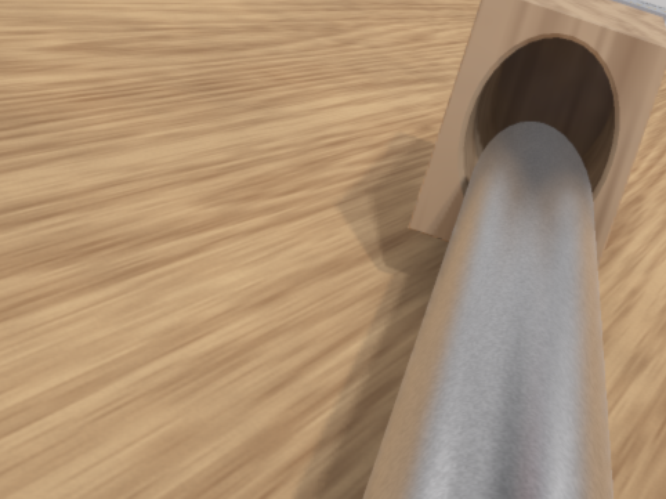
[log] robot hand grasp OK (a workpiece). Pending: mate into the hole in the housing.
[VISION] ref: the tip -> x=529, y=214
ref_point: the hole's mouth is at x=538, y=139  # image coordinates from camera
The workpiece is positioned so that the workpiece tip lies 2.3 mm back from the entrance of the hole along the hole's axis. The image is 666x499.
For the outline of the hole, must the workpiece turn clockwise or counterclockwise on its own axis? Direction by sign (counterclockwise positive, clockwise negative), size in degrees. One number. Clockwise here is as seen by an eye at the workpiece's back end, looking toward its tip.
-17
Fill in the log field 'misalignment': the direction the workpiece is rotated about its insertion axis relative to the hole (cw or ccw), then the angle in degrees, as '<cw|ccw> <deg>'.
ccw 17
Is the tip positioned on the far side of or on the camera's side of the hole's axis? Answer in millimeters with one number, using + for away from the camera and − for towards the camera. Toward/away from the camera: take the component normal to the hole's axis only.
+14.8
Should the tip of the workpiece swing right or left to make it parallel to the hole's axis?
Right
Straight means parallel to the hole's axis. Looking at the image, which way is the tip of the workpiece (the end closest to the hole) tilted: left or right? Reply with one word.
left
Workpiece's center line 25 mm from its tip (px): x=523, y=260
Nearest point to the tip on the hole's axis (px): x=537, y=142
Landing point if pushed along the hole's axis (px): x=530, y=211
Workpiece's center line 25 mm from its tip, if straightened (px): x=516, y=257
